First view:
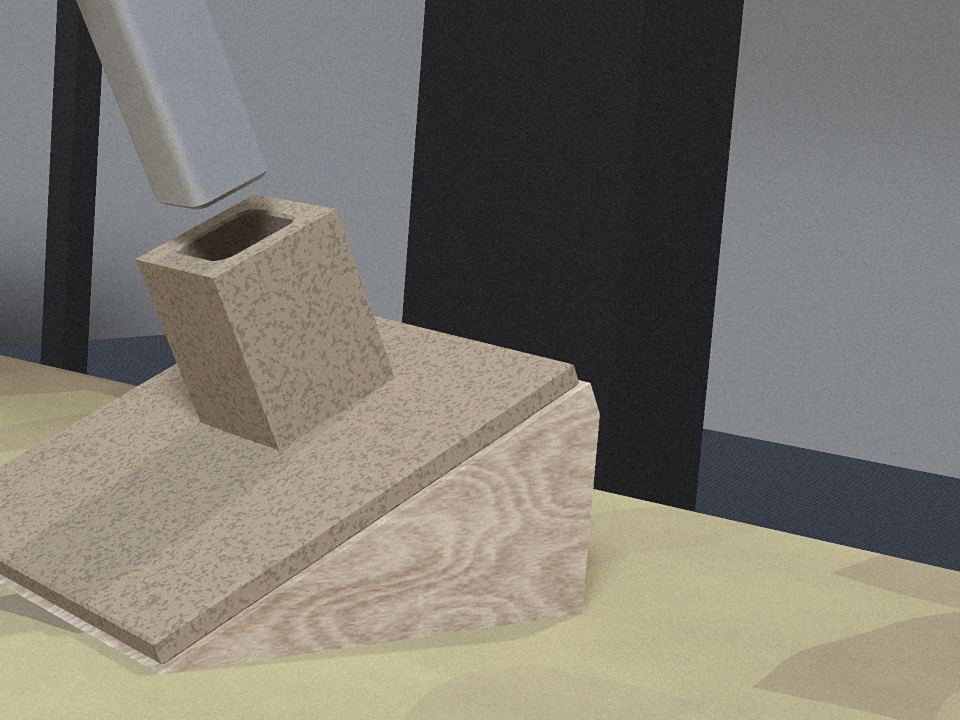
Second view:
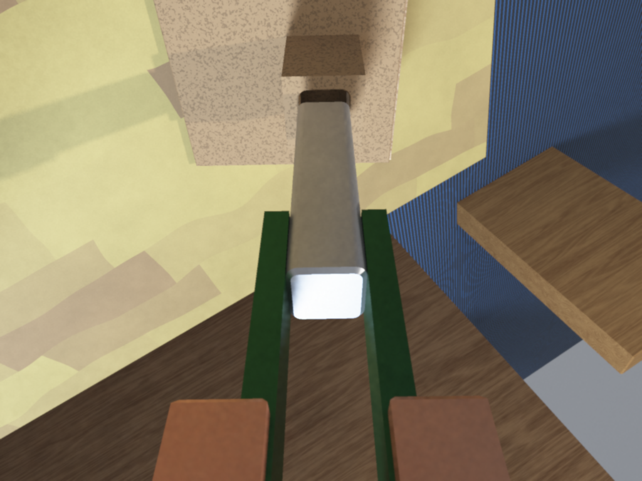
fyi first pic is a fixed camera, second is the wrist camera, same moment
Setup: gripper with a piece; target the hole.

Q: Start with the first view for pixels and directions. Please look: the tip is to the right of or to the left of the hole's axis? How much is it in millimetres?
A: left, 1 mm

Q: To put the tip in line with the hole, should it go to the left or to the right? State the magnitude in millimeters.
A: right, 1 mm

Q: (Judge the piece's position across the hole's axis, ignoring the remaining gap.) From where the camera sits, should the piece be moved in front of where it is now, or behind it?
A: in front

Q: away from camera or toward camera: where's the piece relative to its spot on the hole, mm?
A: away from camera, 1 mm

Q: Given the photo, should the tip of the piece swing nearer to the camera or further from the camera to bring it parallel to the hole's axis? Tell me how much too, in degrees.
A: further, 1 deg

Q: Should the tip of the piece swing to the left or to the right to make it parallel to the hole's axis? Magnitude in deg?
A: left, 1 deg

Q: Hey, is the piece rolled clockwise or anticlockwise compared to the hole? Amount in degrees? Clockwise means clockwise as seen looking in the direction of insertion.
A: 0 deg

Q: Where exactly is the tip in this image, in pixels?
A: [213, 189]

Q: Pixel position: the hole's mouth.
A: [234, 234]

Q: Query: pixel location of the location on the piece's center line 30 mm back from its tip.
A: [161, 52]

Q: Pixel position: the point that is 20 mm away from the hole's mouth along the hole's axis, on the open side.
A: [201, 145]

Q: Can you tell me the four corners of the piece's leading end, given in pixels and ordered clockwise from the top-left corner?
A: [160, 203], [225, 169], [267, 174], [201, 210]

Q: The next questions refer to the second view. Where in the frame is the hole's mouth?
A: [324, 114]

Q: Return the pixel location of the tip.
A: [323, 124]

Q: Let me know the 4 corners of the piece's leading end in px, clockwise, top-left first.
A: [300, 104], [346, 103], [345, 143], [302, 143]

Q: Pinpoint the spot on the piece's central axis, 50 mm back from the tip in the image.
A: [325, 208]

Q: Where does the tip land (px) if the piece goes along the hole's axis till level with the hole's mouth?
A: [323, 110]

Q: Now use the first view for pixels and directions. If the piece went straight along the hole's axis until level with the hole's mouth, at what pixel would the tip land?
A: [230, 233]

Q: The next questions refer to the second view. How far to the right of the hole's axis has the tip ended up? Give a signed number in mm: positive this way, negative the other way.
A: 0

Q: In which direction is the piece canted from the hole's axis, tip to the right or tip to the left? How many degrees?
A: 0 deg
